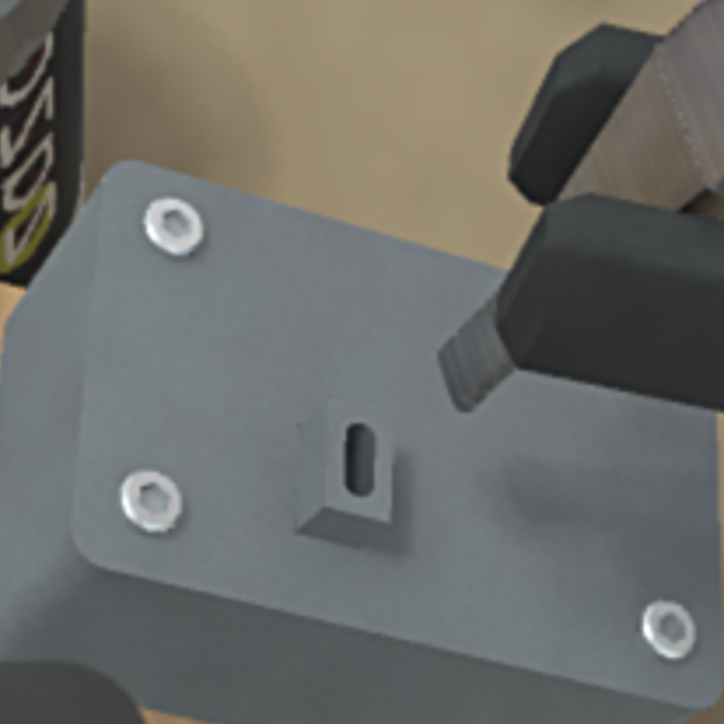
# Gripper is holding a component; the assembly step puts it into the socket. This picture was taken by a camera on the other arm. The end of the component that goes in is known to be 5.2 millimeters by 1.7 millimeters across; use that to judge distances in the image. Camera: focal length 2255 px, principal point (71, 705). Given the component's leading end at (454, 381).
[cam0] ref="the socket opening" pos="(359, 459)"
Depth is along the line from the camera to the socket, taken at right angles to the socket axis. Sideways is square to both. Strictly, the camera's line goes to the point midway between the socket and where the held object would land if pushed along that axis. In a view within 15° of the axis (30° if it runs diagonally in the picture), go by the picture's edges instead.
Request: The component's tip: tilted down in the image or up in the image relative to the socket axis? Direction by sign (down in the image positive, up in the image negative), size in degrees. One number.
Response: 2

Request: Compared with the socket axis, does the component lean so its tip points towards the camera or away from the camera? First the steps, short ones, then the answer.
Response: If it were straight, the component would be seen about 41° from end-on
It's seen about 44° from end-on
Its tail end leans 44 - 41 = 3° away from the camera, so its tip points towards the camera
Answer: Towards

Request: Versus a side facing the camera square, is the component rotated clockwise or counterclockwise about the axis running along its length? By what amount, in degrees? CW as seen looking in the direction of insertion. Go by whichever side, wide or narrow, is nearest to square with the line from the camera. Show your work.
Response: Across its tip, its midline runs from (443, 348) to (465, 414)
Square to the camera, that would run from (427, 354) to (480, 407)
So it's rolled about 34° clockwise
Answer: Clockwise, 34°

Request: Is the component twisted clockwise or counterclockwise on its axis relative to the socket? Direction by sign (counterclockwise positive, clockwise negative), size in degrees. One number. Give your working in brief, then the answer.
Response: Across its tip, its midline runs from (443, 348) to (465, 414)
Matched to the socket, that would run from (453, 350) to (454, 412)
So it's rolled about 19° counterclockwise
Answer: 19

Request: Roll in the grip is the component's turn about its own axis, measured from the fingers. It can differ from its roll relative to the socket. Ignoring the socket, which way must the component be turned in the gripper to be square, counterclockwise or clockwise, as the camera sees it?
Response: It must be turned clockwise in the gripper.

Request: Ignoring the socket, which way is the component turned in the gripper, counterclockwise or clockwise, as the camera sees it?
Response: It's turned counterclockwise in the gripper.

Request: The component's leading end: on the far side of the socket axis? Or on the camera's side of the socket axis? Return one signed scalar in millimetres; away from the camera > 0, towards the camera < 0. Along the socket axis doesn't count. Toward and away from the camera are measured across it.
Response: 3.9

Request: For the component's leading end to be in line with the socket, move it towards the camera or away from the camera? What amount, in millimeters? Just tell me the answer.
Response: Towards, 3.9 mm
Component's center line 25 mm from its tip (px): (667, 169)
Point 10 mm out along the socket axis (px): (427, 398)
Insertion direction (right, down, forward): [-0.35, 0.32, 0.88]
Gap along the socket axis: 8.6 mm
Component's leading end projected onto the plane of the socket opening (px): (395, 434)
